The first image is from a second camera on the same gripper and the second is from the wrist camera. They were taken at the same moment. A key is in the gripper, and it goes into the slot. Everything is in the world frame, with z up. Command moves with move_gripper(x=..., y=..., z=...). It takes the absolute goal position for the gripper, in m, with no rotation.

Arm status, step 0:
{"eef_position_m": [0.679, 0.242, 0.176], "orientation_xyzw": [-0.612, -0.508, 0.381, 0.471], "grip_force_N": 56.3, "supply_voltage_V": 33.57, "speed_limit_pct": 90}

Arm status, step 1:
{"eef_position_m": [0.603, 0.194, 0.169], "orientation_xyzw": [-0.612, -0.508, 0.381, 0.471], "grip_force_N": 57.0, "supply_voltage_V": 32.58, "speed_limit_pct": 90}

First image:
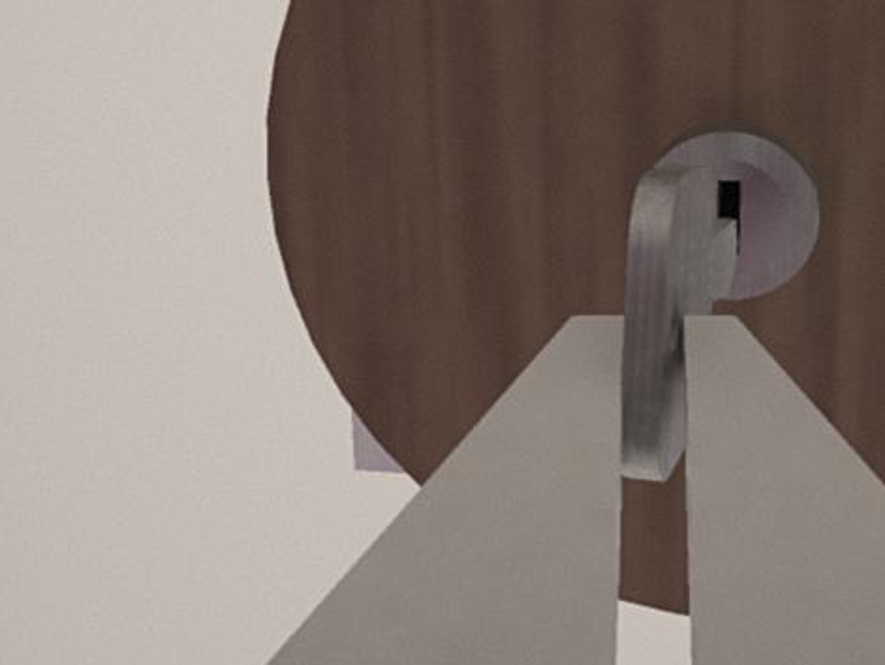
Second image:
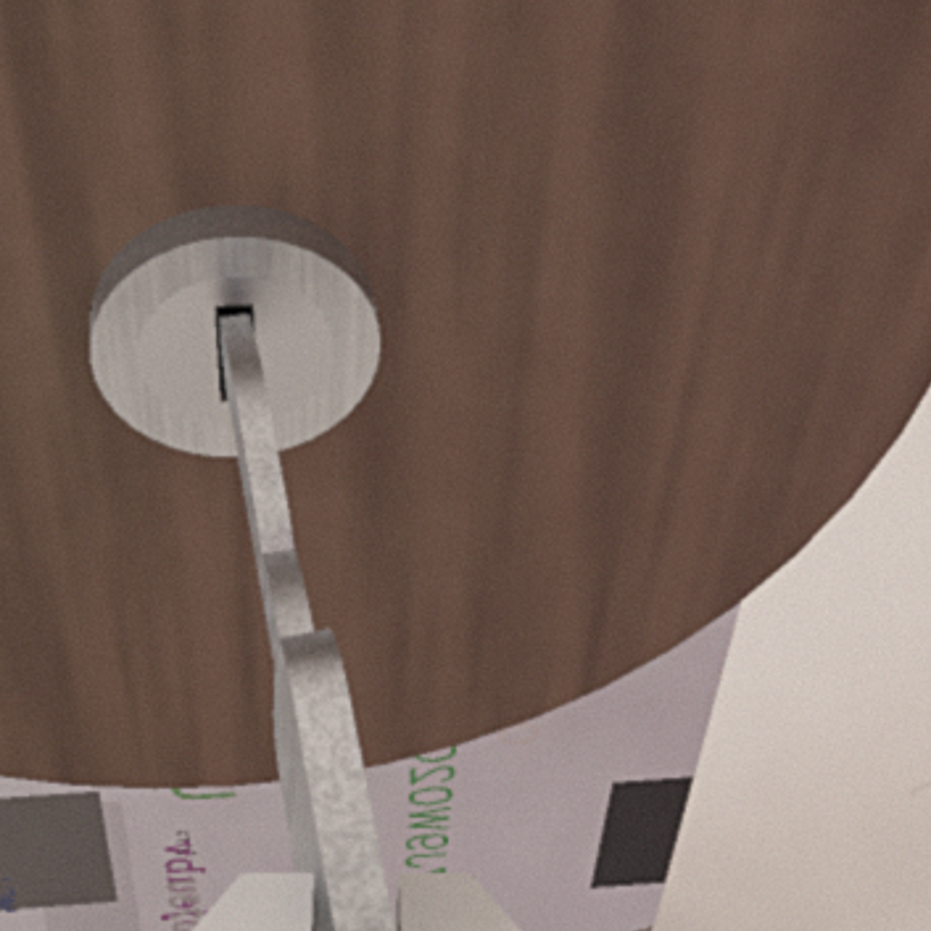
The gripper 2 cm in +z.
move_gripper(x=0.603, y=0.194, z=0.189)
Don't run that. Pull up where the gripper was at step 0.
[0.679, 0.242, 0.176]
